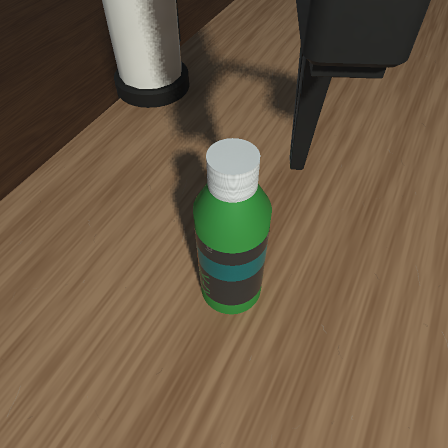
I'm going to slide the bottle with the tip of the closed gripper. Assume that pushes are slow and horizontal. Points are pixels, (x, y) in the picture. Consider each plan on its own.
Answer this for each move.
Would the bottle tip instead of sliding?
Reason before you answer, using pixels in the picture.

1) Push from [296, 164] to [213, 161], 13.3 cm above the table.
Center of mass: [231, 243]
The push is 13.3 cm up, and the edge of the base is 2.4 cm past the center of mass.
Tipping takes table friction over about 0.2, and most tables have more.
Answer: Yes.

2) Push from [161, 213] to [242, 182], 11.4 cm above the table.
Center of mass: [231, 243]
The push is 11.4 cm up, and the edge of the base is 2.4 cm past the center of mass.
Tipping takes table friction over about 0.2, and most tables have more.
Answer: Yes.
